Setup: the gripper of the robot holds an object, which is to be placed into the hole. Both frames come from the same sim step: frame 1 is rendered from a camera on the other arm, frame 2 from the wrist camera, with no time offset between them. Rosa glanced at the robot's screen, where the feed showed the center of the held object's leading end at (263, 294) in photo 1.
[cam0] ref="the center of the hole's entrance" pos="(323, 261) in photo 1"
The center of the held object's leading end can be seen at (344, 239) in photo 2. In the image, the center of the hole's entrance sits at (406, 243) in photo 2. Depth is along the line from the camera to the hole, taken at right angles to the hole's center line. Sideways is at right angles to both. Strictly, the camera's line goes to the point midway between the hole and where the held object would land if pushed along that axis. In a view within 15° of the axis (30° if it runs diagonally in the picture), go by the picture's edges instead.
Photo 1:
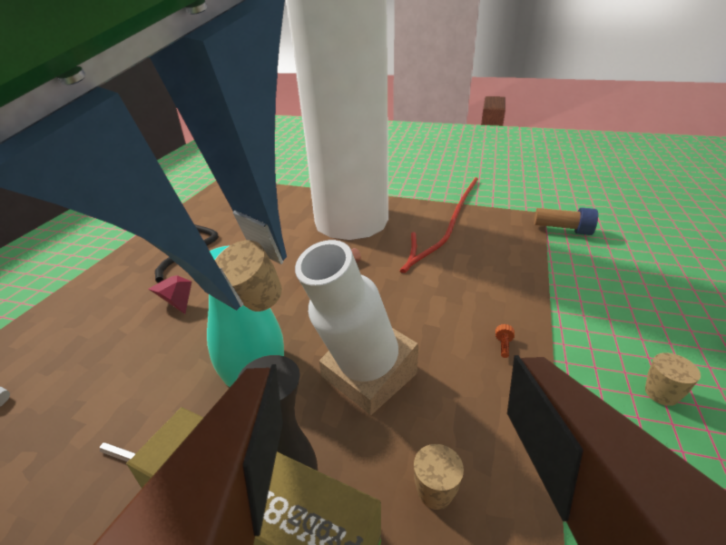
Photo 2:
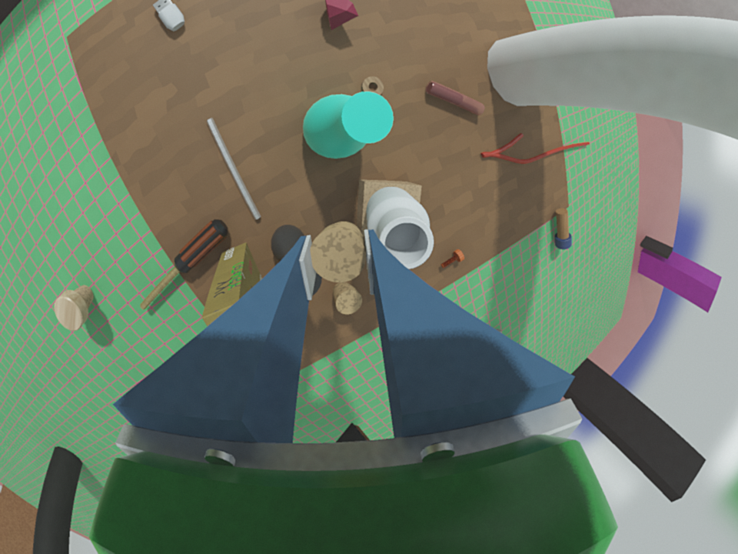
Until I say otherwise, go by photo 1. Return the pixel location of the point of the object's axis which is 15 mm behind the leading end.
(246, 273)
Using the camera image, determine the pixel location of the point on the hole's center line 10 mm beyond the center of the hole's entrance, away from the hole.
(315, 246)
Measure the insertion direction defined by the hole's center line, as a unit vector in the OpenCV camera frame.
[0.25, 0.63, 0.73]
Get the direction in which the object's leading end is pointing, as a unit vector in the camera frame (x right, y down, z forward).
[0.27, 0.59, 0.76]
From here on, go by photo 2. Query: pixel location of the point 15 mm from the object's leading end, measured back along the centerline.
(339, 250)
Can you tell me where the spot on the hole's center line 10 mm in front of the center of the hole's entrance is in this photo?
(409, 250)
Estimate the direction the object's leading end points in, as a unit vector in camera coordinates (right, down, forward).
[0.04, -0.43, 0.90]
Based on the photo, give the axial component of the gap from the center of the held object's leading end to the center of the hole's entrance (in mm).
8 mm
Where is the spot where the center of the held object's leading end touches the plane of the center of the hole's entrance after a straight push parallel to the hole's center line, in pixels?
(345, 234)
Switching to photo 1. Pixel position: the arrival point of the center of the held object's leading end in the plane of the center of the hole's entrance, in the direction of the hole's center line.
(271, 305)
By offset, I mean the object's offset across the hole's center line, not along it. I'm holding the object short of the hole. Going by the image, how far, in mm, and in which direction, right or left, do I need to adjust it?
29 mm, right
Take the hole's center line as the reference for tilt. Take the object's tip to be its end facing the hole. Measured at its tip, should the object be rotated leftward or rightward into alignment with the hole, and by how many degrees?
Leftward, 3°
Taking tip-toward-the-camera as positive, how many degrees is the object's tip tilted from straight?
-2 degrees
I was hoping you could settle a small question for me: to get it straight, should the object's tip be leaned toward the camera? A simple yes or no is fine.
Yes
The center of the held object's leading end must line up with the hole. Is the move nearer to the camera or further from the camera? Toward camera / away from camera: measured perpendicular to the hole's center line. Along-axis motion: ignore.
further
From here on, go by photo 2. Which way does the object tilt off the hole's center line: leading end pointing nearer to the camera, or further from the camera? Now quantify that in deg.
0°
